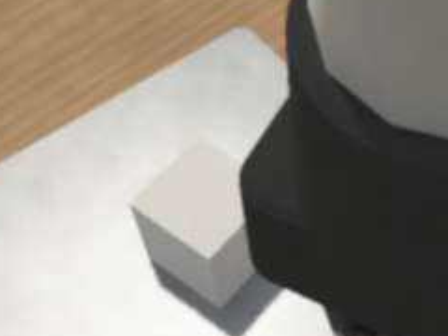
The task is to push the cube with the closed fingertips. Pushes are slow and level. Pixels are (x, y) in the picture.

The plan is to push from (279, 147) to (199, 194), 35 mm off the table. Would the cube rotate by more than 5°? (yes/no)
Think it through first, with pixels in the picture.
In the picture, it goes mostly left.
The center of mass is at (209, 222). Projected to the push's height, it's at (208, 214).
The push's line passes above the center of mass.
Pushing left, above the center of mass, turns it counterclockwise.
Answer: yes
